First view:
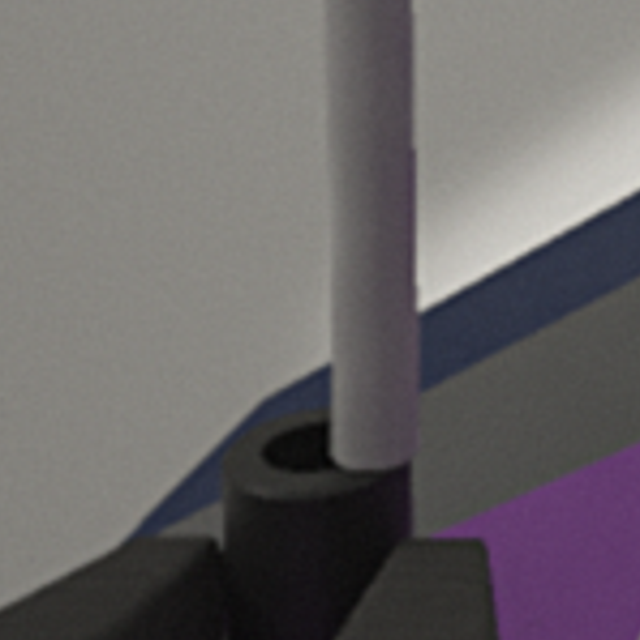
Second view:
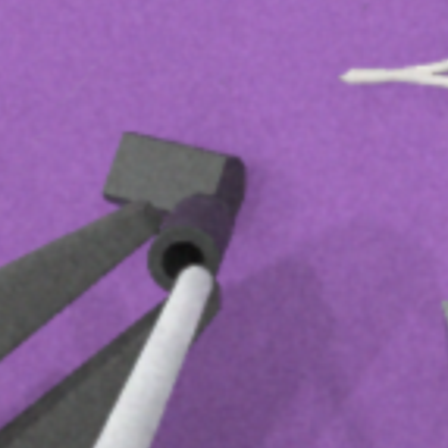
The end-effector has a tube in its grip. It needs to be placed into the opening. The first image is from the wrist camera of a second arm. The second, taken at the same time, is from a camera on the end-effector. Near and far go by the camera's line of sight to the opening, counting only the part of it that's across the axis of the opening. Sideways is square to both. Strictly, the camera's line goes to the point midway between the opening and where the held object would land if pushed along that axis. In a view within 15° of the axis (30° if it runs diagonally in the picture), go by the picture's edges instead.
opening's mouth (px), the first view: (318, 446)
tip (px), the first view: (377, 449)
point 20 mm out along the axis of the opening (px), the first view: (311, 182)
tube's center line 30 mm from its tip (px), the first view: (369, 46)
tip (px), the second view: (195, 282)
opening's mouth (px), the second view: (183, 261)
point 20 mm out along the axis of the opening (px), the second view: (163, 300)
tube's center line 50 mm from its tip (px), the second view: (140, 406)
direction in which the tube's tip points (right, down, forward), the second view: [-0.04, -0.14, 0.99]
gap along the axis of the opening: 0 mm
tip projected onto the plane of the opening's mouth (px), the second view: (195, 282)
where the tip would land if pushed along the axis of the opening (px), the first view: (377, 451)
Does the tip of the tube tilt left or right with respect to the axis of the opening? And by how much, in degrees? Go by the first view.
0.0°
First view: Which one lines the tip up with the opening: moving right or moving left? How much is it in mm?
left, 4 mm
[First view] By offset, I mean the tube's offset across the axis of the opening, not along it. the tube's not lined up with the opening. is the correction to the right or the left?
to the left
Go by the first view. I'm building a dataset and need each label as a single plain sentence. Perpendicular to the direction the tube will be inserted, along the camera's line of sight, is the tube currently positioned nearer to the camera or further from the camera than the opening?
It is positioned nearer to the camera.
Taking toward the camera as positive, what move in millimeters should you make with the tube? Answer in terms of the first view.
-2 mm
